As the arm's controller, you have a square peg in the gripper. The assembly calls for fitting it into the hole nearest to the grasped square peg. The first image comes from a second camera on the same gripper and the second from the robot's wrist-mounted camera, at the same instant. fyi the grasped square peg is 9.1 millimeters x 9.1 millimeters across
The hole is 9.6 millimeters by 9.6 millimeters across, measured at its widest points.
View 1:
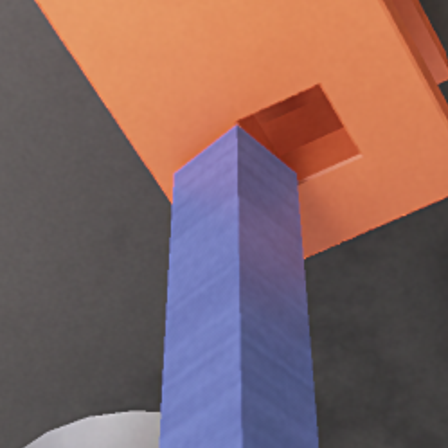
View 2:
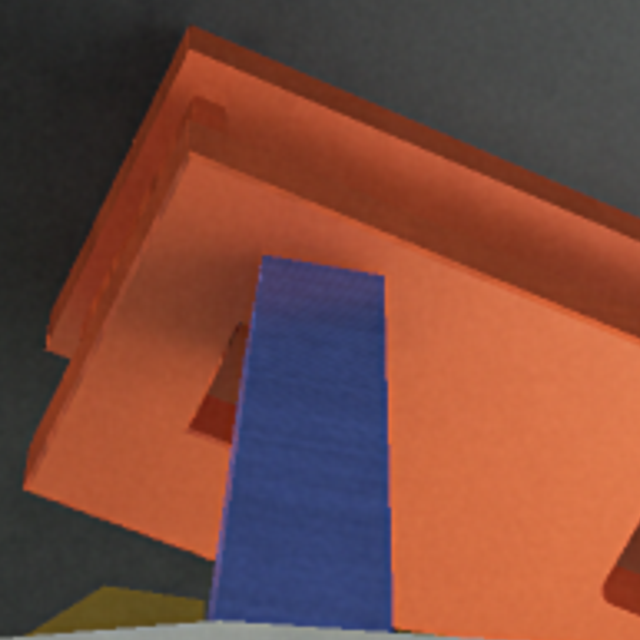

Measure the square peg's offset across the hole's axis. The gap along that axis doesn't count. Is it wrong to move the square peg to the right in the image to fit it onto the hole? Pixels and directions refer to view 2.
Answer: Yes

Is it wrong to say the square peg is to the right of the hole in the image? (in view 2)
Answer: No

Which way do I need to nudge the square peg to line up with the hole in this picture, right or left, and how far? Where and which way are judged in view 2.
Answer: Left, 3.7 mm

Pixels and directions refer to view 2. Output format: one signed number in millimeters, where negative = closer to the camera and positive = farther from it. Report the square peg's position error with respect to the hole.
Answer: -6.7

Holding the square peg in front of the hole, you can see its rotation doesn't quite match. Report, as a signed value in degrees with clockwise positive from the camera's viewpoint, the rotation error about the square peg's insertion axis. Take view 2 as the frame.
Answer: -16 degrees

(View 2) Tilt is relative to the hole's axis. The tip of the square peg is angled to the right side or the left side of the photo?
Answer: It is angled to the right side.

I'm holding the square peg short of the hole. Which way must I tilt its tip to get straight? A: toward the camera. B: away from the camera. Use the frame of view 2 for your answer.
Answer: A

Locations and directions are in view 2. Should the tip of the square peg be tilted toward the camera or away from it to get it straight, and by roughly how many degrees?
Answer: Toward the camera, 4°
